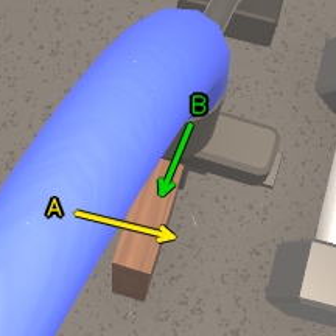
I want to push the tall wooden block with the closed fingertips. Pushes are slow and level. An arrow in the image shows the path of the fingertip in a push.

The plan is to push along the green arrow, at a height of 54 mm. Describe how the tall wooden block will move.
It slides along with almost no turn.
